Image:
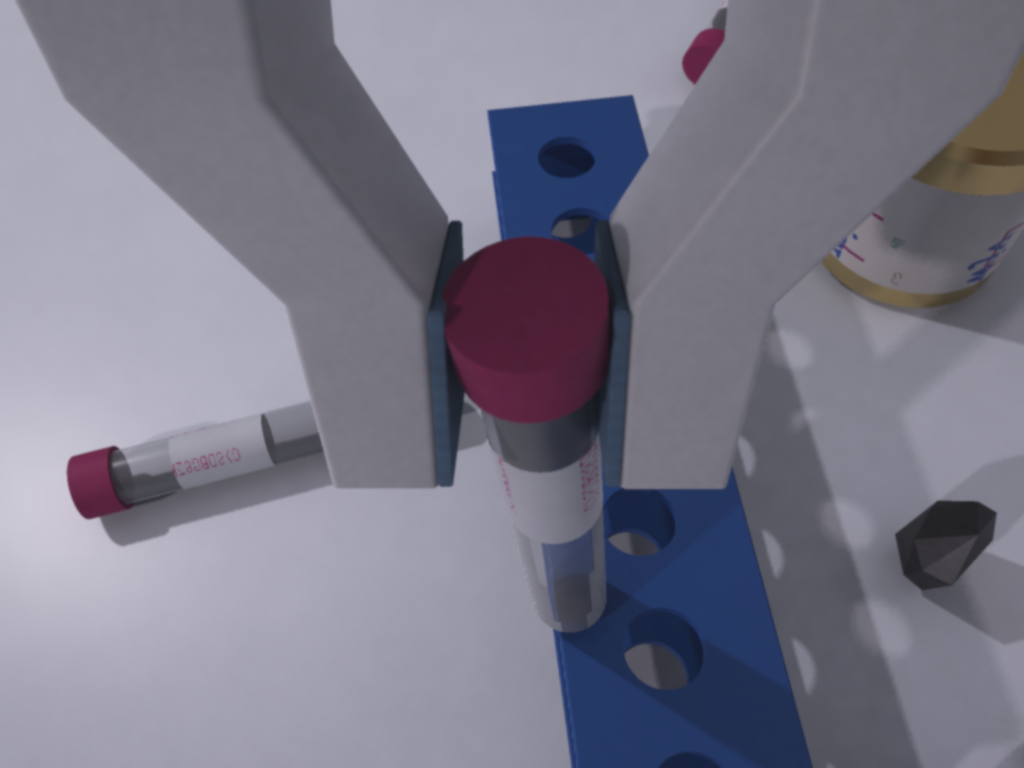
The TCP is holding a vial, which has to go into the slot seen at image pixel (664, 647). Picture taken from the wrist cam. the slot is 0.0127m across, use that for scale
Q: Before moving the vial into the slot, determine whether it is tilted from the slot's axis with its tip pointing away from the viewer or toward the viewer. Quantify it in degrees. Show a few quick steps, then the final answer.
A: Tip at (569, 597)
50 mm back along its center line: (548, 457)
If it were straight, that would be at (578, 455)
The difference has a component of 8.4 px toward the viewer
At about 8.12 px/mm, that's 8.4 / 8.12 = 1.0 mm
Its top leans asin(1.0 / 50) = 1° that way, so its tip points away from the viewer
Final answer: away, 1°
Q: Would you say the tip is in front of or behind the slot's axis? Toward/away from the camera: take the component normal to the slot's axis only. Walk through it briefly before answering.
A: Tip at (569, 597), slot at (664, 647)
Gap along the axis ≈ 1.6 mm
Pushed straight in, it lands at (569, 600)
Its miss has a component of 21.2 px away from the viewer
Scale that way ≈ 6.21 px/mm
Offset = 21.2 / 6.21 = 3.4 mm
Final answer: behind
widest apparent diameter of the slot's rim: 85 px
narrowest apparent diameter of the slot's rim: 78 px
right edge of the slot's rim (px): (704, 658)
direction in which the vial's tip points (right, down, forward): [0.10, 0.52, 0.85]
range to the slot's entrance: 14.5 cm
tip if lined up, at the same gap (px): (665, 645)
